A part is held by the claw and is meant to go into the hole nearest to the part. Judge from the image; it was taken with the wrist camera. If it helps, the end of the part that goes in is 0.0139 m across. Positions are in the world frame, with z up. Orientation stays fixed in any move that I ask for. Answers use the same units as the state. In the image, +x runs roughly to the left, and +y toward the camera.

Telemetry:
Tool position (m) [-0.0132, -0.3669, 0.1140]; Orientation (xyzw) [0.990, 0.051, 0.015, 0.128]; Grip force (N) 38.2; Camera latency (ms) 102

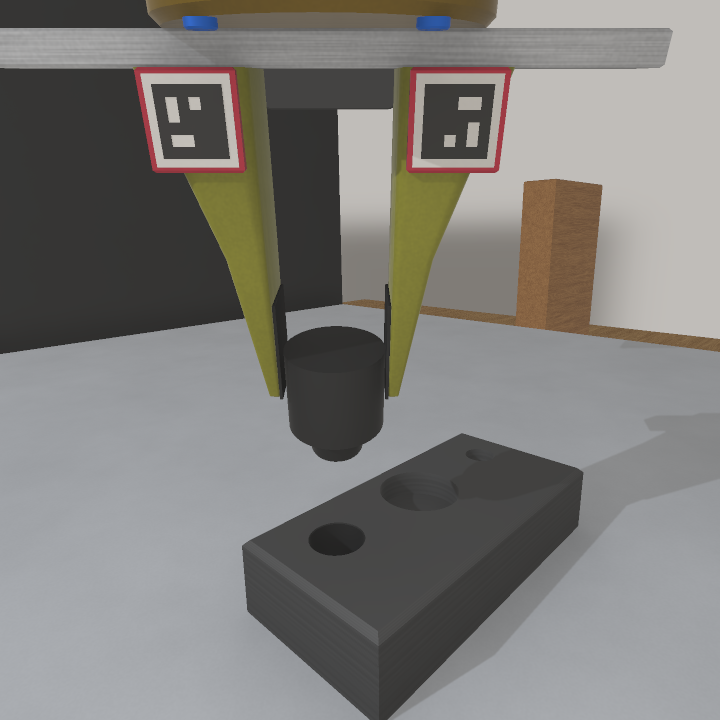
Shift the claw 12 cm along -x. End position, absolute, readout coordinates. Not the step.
[-0.1332, -0.3669, 0.1140]
